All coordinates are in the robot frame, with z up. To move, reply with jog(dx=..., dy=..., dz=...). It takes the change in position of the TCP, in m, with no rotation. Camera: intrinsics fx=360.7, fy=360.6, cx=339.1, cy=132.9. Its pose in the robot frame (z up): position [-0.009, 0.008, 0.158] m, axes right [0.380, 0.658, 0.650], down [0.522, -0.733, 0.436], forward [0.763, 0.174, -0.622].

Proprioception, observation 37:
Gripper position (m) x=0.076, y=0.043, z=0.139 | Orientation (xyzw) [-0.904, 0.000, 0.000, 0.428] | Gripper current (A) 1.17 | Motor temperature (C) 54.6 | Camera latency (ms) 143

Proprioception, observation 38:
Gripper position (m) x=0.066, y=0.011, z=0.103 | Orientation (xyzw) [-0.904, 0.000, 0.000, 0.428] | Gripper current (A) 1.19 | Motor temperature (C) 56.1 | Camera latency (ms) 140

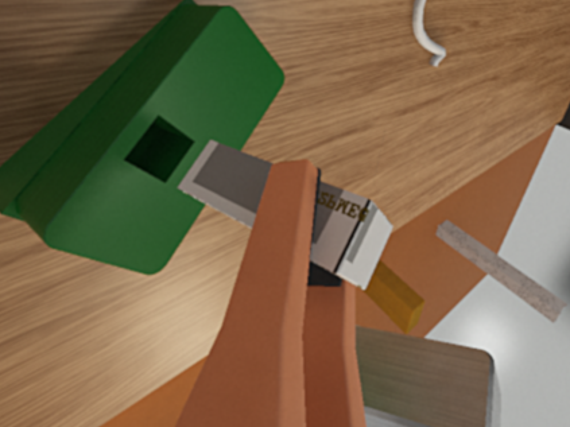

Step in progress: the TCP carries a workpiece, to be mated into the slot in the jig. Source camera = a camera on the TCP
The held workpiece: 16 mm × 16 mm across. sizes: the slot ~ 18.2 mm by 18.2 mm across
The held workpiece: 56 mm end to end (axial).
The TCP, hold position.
jog(dx=0.000, dy=0.000, dz=0.000)

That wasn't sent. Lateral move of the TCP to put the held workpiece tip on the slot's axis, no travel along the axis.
jog(dx=0.001, dy=0.001, dz=0.000)
